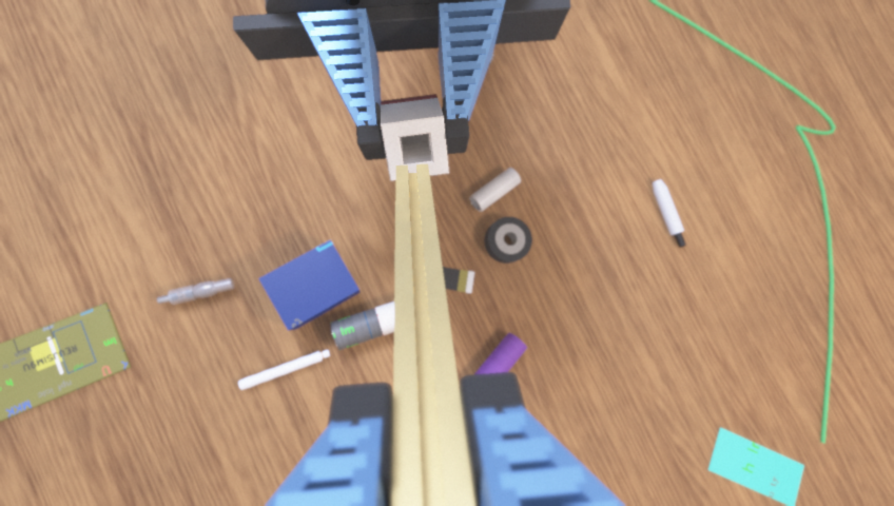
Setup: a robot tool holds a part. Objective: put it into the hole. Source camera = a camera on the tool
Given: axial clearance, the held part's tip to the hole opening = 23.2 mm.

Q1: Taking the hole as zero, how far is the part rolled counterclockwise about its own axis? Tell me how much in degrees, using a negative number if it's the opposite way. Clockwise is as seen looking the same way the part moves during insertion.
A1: -4
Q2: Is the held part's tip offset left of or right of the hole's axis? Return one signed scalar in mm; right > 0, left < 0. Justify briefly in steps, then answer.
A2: Tip at (413, 179), hole at (416, 150)
Gap along the axis ≈ 23.2 mm
Pushed straight in, it lands at (409, 150)
Its miss has a component of 6.3 px left
Scale that way ≈ 2.79 px/mm
Offset = 6.3 / 2.79 = 2.3 mm
Final answer: -2.3
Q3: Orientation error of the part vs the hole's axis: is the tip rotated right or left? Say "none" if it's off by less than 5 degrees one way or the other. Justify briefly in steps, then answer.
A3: Tip at (413, 179)
50 mm back along its center line: (418, 271)
If it were straight, that would be at (423, 276)
The difference has a component of 4.3 px left
At about 4.38 px/mm, that's 4.3 / 4.38 = 1.0 mm
Its back end leans asin(1.0 / 50) = 1° that way, so its tip points right
Final answer: none
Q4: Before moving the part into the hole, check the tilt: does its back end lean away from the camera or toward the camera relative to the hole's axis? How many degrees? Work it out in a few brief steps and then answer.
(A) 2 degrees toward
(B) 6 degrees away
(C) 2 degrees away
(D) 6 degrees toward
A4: Tip at (413, 179)
50 mm back along its center line: (418, 271)
If it were straight, that would be at (423, 276)
The difference has a component of 5.7 px toward the camera
At about 3.46 px/mm, that's 5.7 / 3.46 = 1.6 mm
Its back end leans asin(1.6 / 50) = 2° that way, so its tip points away from the camera
Final answer: A
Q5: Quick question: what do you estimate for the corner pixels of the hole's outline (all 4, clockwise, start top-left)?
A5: (399, 137), (429, 134), (432, 161), (403, 165)
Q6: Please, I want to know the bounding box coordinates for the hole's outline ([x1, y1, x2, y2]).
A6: [399, 134, 432, 165]
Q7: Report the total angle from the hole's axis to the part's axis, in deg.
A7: 2 degrees
